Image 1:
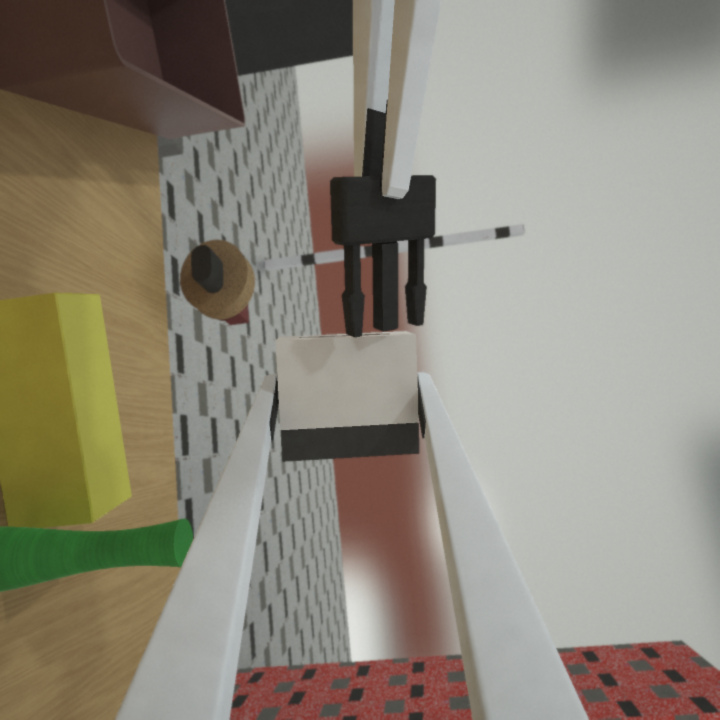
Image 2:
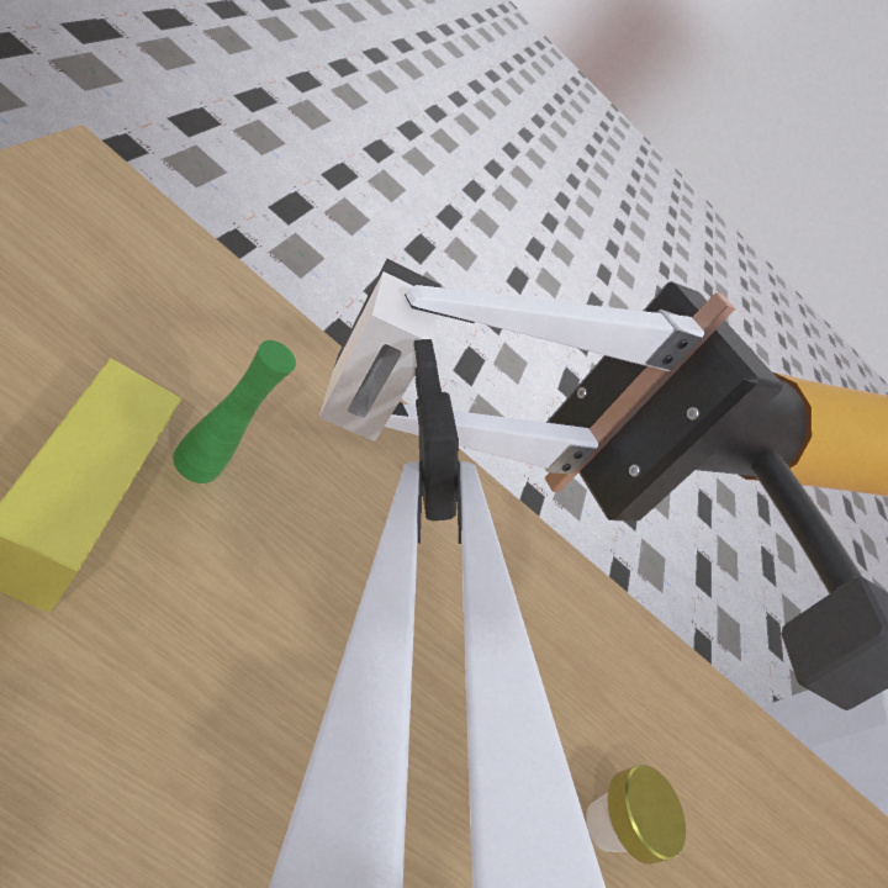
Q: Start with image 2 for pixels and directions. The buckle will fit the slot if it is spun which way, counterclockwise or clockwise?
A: clockwise
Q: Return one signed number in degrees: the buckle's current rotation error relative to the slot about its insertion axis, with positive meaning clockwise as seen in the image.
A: -27
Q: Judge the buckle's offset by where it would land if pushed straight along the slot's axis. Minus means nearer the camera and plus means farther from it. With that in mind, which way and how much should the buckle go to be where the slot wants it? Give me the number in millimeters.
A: +7.6 mm
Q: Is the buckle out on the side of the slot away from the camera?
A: No
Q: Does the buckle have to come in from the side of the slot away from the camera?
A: No
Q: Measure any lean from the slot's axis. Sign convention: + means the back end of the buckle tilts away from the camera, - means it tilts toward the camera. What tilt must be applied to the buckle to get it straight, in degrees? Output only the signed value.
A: -3
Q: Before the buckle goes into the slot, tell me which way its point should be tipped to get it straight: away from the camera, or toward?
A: Away
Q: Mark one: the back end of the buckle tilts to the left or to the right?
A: right
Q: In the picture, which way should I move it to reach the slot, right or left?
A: left
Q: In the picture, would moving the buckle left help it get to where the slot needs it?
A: Yes
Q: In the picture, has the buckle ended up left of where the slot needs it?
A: No
